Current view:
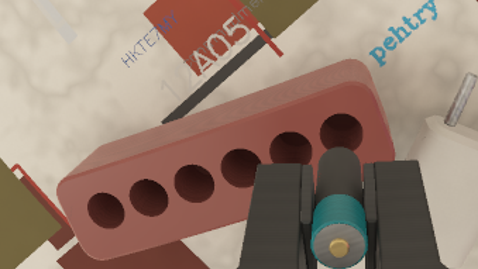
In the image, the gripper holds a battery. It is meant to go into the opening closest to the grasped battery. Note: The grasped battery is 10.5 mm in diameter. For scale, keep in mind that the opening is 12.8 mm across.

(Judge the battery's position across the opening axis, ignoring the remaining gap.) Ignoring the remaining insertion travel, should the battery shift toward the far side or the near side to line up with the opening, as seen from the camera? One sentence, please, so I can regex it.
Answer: It should shift toward the far side.
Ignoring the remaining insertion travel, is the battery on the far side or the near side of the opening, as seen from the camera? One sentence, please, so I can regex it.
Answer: It is on the near side.
